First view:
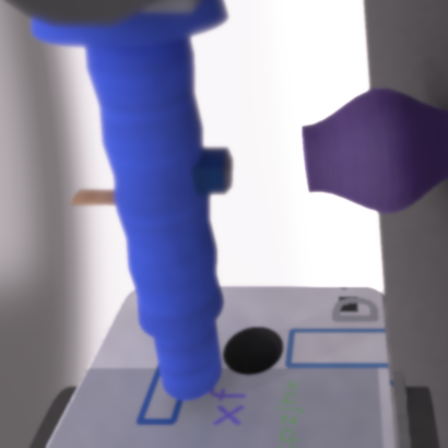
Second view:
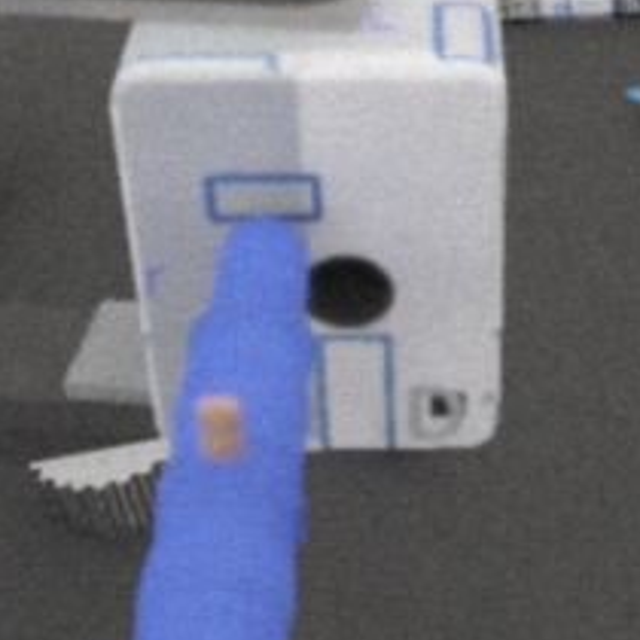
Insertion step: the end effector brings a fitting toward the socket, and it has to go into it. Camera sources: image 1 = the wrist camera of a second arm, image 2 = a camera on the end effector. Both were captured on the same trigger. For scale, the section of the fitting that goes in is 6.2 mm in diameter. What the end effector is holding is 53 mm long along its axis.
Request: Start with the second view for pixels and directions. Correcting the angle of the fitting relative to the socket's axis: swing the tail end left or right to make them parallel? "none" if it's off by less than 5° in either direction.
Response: none

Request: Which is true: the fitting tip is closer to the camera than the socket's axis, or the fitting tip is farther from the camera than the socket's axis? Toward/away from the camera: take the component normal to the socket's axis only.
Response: closer

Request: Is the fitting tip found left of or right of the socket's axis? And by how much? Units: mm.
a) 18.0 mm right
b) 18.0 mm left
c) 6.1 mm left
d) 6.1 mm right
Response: c

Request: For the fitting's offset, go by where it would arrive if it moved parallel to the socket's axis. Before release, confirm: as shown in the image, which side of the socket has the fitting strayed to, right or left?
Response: Left
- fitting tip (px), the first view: [192, 375]
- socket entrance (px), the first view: [253, 349]
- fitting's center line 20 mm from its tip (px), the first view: [168, 221]
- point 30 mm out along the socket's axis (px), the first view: [231, 119]
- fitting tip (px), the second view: [264, 252]
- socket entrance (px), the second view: [346, 292]
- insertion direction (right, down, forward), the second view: [-0.02, -0.53, 0.85]
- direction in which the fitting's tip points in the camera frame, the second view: [-0.02, -0.53, 0.85]
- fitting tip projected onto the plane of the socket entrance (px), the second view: [267, 233]
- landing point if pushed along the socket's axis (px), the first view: [195, 389]

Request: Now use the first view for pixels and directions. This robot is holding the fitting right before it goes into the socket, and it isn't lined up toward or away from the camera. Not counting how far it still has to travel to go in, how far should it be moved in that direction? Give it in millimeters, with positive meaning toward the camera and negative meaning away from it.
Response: -3.5 mm

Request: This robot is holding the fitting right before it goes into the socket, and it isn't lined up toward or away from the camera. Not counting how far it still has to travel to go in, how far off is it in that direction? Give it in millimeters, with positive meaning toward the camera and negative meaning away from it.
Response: +3.5 mm
